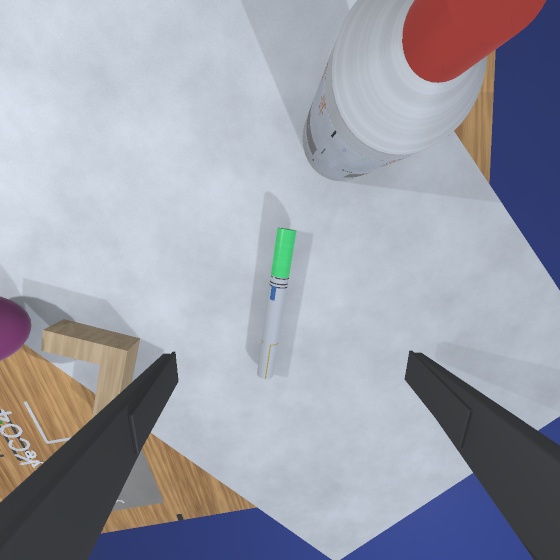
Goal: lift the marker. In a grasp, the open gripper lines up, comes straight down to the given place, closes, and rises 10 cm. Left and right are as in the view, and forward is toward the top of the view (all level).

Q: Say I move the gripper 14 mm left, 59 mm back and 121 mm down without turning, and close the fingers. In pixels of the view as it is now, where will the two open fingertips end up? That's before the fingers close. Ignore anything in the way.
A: [215, 345] and [317, 344]

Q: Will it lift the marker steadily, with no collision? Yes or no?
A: Yes

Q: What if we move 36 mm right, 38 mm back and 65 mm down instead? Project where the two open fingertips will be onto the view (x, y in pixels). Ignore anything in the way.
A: [268, 357] and [401, 356]

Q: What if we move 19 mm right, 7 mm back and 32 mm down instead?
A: [235, 341] and [409, 341]

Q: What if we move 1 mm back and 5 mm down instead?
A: [181, 361] and [400, 359]

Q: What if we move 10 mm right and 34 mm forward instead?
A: [193, 287] and [441, 288]

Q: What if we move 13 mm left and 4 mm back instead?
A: [147, 375] and [376, 373]

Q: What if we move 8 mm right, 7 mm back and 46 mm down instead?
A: [220, 330] and [379, 330]

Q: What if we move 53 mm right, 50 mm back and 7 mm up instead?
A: [304, 471] and [513, 466]

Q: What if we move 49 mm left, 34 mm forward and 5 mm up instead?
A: [19, 295] and [294, 296]
